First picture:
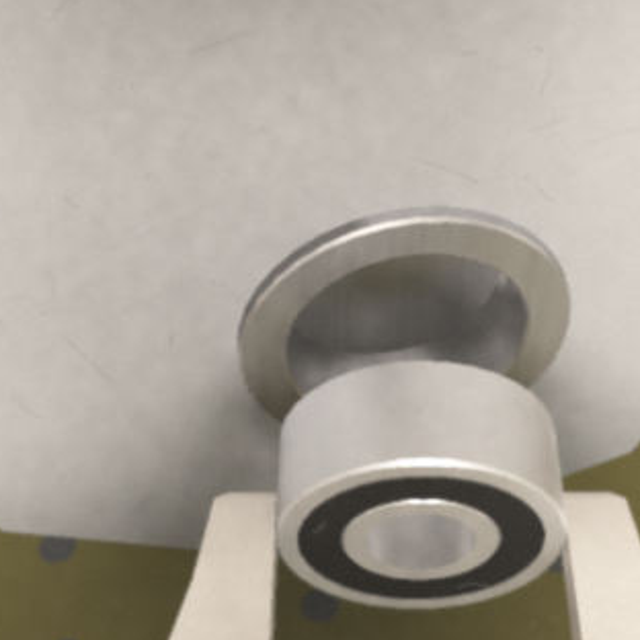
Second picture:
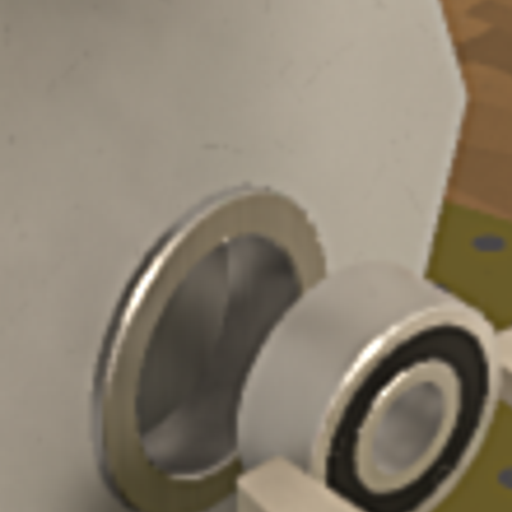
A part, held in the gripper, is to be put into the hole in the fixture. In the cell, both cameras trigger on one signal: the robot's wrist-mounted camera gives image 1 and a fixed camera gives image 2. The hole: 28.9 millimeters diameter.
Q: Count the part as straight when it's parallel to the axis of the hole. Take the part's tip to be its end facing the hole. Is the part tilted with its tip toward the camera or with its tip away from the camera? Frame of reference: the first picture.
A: It's tilted 2° with its tip toward the camera.

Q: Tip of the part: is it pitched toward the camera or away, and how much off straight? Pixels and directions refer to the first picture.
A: Toward, 2°

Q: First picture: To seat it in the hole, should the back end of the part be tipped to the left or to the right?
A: right

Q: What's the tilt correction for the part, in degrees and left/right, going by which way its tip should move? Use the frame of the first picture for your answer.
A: 10° left

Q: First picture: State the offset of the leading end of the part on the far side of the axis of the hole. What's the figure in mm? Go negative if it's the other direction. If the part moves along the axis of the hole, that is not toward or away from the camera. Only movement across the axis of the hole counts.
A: -6.5

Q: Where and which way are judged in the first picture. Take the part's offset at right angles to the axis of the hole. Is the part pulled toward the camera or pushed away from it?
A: pulled
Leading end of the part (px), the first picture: (417, 443)
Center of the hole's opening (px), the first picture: (407, 343)
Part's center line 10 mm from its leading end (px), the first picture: (420, 531)
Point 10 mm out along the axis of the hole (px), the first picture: (424, 410)
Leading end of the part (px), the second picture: (336, 379)
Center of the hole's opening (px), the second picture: (222, 357)
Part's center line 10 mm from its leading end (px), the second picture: (401, 422)
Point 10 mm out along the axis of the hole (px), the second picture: (291, 387)
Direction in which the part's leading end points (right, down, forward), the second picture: [-0.66, -0.38, 0.65]
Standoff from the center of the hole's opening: 18.7 mm
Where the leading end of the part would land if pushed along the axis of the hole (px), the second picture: (204, 323)
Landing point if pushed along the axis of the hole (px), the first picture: (385, 311)
